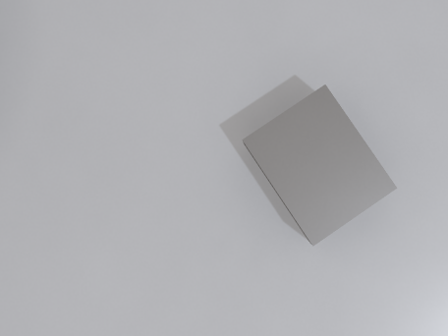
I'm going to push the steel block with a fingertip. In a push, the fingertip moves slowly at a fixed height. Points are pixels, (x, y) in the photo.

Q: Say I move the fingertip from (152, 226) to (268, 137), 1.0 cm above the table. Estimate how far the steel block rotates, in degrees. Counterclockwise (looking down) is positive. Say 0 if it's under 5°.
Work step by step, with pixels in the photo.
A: In the photo, it goes mostly right.
The center of mass is at (316, 165).
The push's line passes above the center of mass.
Pushing right, above the center of mass, turns it clockwise.
Answer: -30
